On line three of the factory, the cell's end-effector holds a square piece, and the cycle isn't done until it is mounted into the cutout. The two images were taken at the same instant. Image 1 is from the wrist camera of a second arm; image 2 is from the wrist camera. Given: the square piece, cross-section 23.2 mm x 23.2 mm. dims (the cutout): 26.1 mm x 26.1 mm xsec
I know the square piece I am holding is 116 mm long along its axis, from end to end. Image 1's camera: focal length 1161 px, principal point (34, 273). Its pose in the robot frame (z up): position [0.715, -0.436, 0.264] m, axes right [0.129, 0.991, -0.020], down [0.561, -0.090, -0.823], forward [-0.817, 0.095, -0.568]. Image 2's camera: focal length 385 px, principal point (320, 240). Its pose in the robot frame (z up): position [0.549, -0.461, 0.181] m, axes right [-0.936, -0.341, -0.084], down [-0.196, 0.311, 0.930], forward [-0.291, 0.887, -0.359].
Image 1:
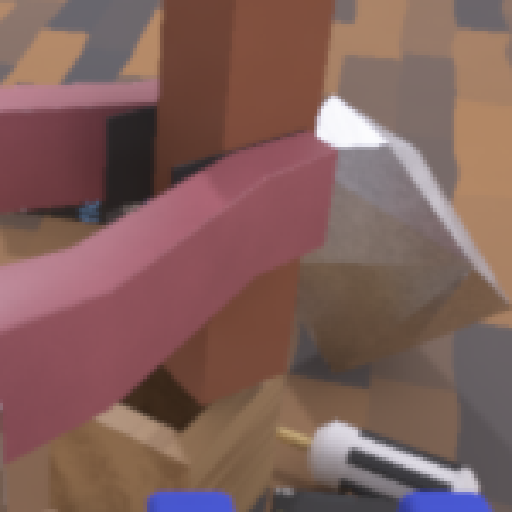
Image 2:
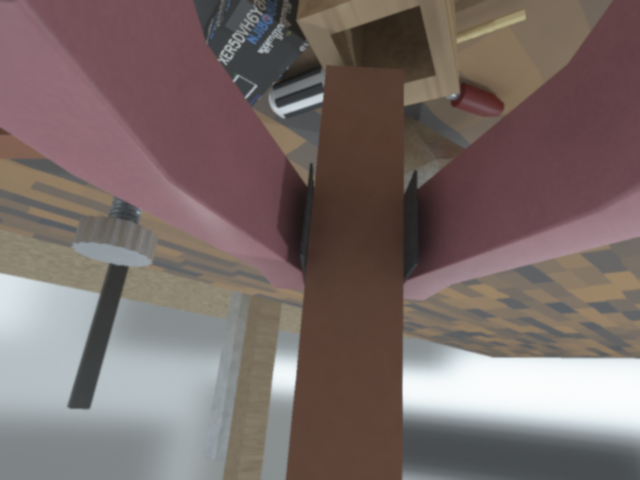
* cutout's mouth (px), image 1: (164, 381)
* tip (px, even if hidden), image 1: (214, 362)
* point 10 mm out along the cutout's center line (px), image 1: (166, 348)
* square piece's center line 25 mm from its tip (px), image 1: (222, 275)
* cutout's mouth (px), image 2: (385, 56)
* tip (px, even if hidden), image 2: (361, 93)
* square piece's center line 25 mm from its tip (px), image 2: (357, 159)
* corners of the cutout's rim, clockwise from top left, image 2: (329, 34), (419, 5), (436, 75), (359, 94)
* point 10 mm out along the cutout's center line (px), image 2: (384, 81)
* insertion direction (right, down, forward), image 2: [0.08, -0.93, 0.36]
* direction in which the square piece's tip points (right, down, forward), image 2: [0.08, -0.93, 0.36]
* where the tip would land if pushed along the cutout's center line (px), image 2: (362, 78)
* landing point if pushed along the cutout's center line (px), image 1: (213, 383)

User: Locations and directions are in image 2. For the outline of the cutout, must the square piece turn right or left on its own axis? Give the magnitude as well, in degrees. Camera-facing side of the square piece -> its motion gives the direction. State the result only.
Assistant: 25 degrees left

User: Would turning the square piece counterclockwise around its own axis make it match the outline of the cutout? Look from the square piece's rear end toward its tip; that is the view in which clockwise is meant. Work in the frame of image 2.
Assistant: yes

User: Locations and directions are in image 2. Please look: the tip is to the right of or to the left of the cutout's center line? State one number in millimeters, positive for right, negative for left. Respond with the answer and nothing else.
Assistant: -7.0

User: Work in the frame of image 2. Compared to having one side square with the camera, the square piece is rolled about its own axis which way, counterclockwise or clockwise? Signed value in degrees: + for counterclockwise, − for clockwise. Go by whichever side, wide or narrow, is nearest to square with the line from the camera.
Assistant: -3

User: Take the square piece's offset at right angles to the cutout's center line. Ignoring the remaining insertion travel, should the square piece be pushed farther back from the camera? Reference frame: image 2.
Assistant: No.
